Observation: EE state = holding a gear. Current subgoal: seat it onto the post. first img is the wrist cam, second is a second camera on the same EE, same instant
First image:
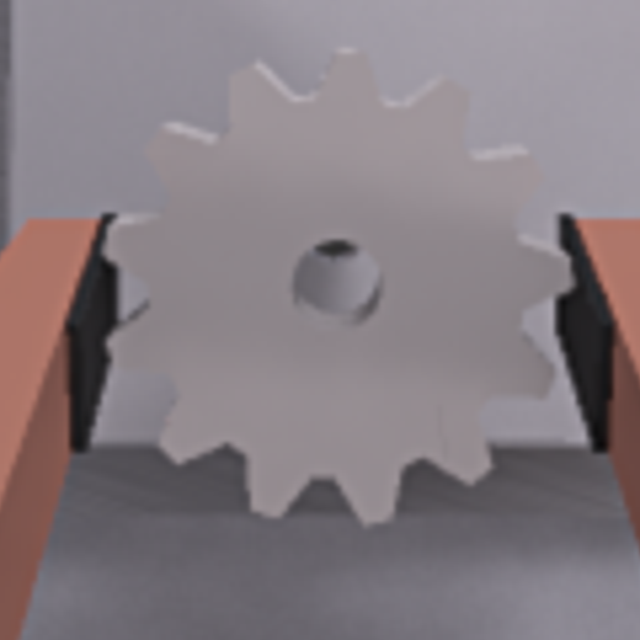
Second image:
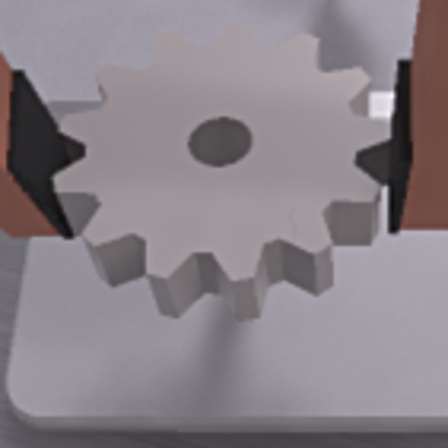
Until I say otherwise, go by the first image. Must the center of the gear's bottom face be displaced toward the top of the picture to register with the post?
Yes
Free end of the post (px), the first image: (333, 233)
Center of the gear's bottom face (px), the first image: (336, 270)
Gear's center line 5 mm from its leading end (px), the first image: (336, 279)
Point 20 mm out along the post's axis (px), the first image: (335, 269)
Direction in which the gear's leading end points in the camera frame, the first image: [0.01, 0.05, 1.00]
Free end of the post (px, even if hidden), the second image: (229, 176)
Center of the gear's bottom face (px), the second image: (228, 188)
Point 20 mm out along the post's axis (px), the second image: (210, 63)
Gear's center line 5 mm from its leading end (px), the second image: (224, 162)
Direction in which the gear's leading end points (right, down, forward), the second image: [0.07, 0.42, 0.90]
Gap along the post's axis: 1 mm
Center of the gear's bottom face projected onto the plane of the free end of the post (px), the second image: (229, 195)
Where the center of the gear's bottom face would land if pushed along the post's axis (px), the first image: (335, 268)

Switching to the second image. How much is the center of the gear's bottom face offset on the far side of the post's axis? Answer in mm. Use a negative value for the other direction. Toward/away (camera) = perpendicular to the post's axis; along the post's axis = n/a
-3

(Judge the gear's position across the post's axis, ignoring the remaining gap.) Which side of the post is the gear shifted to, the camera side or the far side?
The camera side, 3 mm.
